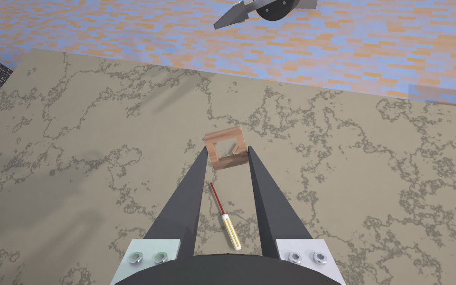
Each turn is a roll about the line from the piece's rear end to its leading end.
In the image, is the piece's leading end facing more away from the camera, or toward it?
away

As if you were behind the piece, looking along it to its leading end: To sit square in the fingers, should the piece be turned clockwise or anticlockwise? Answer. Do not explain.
clockwise
